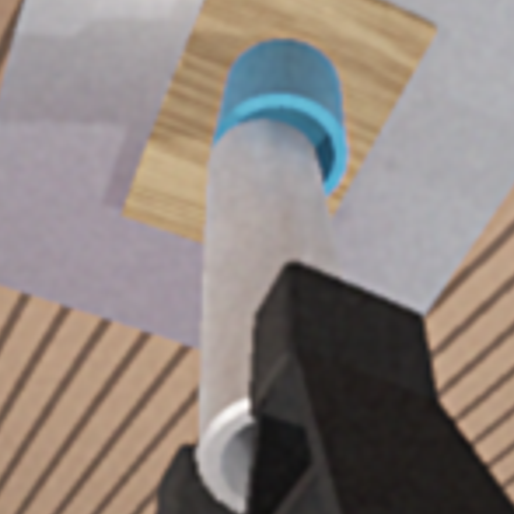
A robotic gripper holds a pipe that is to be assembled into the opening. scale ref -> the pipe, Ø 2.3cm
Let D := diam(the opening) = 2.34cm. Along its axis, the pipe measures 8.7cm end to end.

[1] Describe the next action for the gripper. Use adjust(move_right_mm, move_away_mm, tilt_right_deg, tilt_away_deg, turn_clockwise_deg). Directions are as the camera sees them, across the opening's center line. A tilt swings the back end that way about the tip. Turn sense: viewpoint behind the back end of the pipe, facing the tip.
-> adjust(3.2, -2.5, -4, 3, 0)
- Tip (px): (263, 169)
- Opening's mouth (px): (279, 155)
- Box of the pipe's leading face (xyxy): [208, 119, 317, 217]
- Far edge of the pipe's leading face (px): (260, 217)
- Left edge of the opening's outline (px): (224, 152)
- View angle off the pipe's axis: 25°
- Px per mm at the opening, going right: 4.8
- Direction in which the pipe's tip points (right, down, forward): [-0.06, -0.70, 0.71]
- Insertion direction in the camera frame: [0.02, -0.74, 0.68]
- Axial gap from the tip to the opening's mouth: 2.1 mm
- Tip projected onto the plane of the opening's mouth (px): (263, 165)
